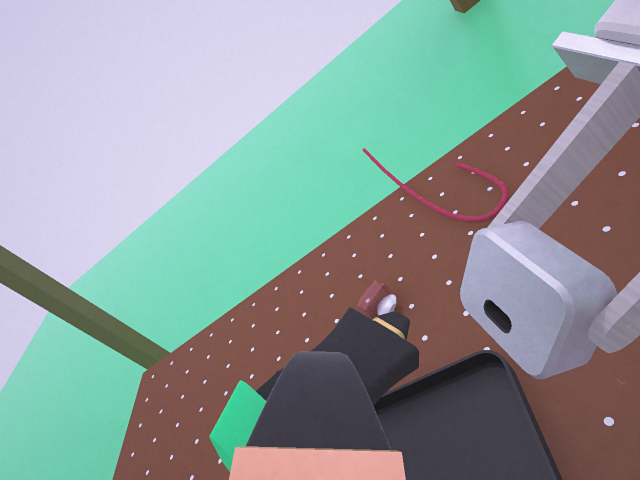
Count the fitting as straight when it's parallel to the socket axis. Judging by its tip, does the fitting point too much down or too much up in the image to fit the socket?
up

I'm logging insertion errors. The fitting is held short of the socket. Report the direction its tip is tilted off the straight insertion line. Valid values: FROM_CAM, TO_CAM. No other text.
FROM_CAM

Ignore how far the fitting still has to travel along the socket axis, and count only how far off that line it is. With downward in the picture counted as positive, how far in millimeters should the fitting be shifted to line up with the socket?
+7 mm

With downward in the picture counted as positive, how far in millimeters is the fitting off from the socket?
-7 mm

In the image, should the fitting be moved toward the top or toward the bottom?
Bottom
